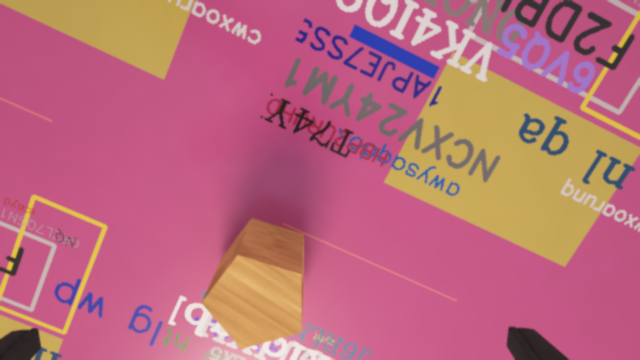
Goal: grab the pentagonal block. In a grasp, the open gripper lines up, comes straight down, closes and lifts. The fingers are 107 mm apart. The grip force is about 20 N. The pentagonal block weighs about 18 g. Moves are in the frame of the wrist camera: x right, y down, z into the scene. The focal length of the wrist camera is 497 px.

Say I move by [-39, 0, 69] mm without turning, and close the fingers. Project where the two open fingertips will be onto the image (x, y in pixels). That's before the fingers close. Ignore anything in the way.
[41, 277] and [332, 276]

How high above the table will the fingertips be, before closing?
21 mm

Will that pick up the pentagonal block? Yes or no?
Yes
